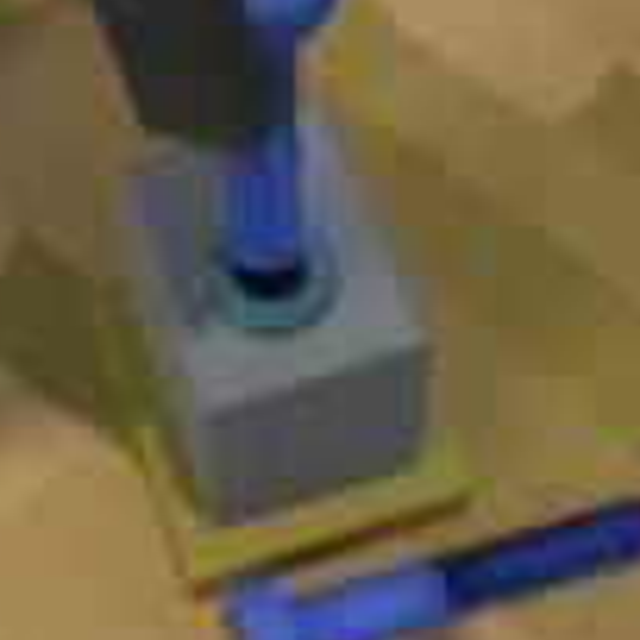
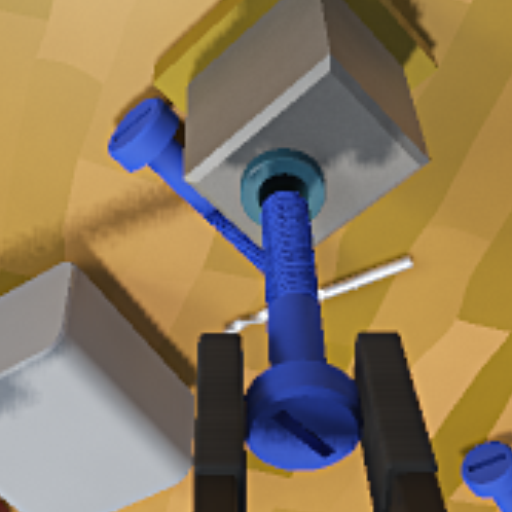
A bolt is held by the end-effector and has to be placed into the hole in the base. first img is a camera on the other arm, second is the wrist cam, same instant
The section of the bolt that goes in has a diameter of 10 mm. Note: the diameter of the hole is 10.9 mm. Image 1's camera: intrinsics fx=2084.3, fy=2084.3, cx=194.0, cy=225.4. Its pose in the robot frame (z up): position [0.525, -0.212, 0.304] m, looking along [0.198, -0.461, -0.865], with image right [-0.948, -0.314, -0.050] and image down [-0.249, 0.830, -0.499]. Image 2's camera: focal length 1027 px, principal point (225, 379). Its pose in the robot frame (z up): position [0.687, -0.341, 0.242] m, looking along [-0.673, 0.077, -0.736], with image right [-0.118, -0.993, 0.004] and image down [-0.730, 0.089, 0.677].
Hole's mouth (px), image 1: (271, 266)
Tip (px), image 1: (263, 238)
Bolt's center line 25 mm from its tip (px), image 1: (259, 137)
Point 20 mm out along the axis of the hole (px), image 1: (268, 190)
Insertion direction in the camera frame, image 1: [0.05, 0.50, 0.87]
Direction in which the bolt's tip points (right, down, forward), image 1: [0.05, 0.50, 0.87]
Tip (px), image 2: (285, 210)
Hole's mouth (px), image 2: (283, 196)
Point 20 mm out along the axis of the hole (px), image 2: (288, 252)
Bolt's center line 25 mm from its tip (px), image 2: (291, 285)
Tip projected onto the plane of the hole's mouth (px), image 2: (283, 192)
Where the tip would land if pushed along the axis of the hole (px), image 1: (264, 264)
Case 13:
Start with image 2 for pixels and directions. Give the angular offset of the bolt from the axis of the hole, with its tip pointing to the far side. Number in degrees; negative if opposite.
0
